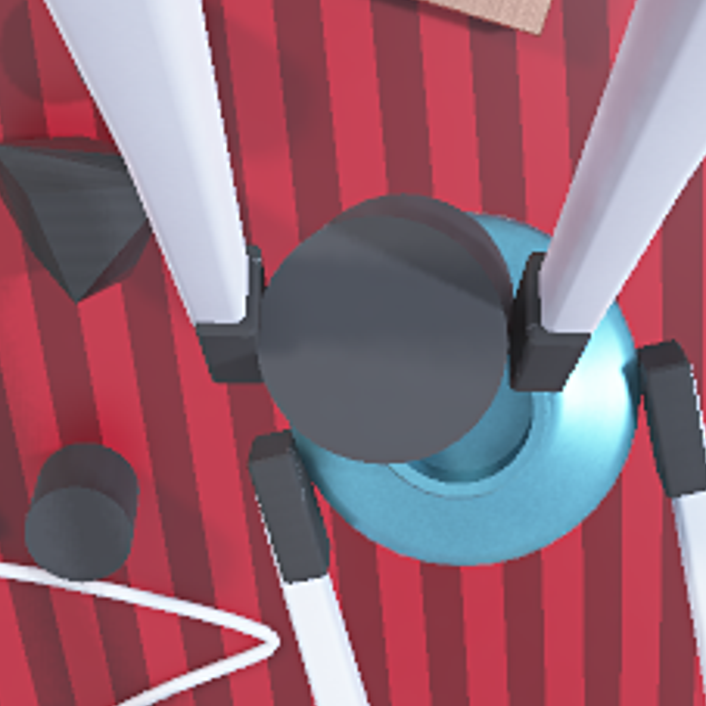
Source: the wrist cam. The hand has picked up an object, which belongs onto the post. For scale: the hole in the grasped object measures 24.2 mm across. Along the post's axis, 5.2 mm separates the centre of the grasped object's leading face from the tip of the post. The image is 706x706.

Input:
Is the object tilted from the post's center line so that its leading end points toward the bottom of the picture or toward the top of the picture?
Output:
up
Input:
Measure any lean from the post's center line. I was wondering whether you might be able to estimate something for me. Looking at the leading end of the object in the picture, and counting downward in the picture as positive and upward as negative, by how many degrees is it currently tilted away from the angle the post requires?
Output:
-5.7°
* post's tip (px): [457, 409]
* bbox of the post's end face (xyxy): [369, 321, 546, 496]
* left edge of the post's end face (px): [369, 407]
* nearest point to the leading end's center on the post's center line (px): [456, 415]
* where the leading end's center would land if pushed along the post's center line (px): [407, 299]
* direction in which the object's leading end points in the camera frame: [0.15, -0.28, 0.95]
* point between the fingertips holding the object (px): [388, 346]
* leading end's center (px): [404, 302]
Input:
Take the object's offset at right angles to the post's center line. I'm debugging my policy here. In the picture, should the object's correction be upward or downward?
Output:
Downward
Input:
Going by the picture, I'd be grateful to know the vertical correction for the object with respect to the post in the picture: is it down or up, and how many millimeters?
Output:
Down, 13.9 mm
